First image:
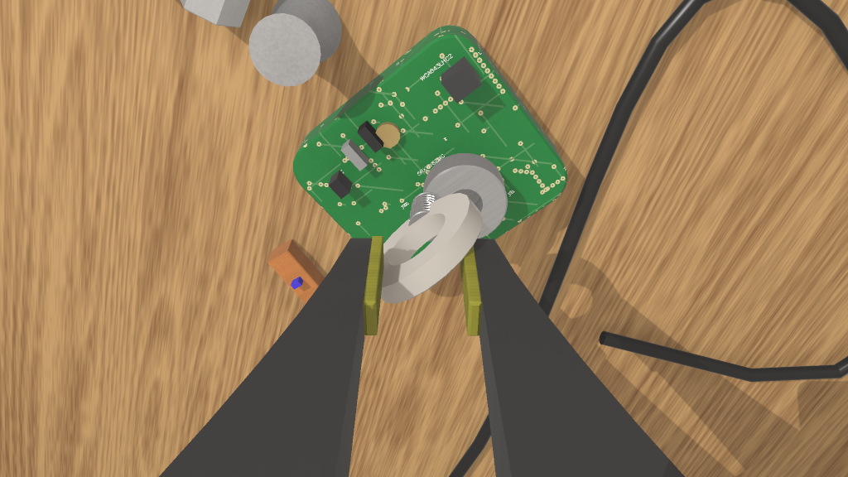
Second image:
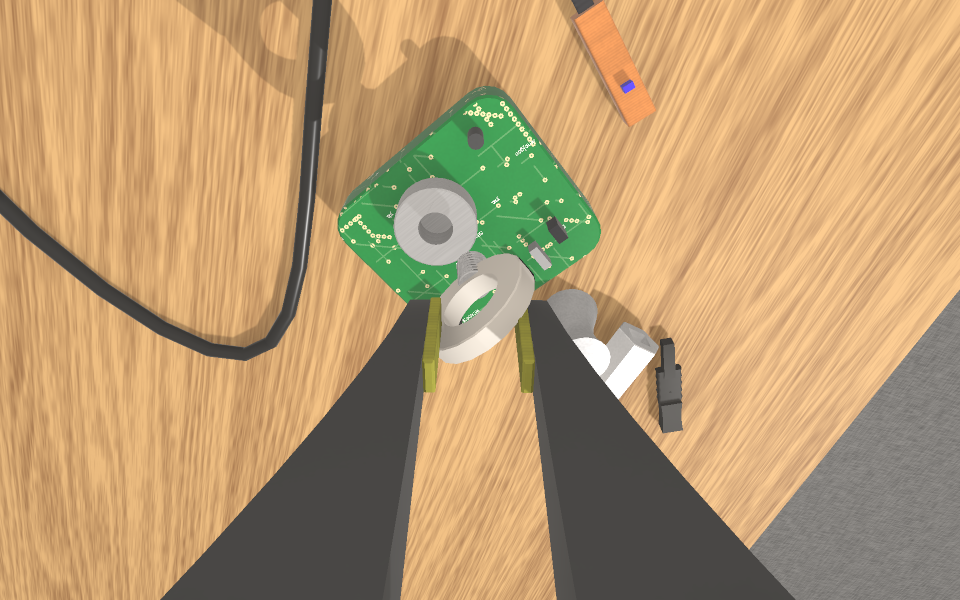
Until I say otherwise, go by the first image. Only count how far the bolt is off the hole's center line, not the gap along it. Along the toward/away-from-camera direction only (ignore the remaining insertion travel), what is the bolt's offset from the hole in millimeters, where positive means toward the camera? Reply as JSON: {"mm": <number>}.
{"mm": 5.5}

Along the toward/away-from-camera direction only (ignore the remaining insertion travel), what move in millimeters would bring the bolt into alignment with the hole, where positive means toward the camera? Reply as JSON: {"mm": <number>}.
{"mm": -5.5}

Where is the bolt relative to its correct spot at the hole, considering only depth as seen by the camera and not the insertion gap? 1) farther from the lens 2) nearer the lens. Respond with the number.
2

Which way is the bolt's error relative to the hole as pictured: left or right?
Left

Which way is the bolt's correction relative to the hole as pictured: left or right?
Right

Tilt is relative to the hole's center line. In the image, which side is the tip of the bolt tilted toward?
Right
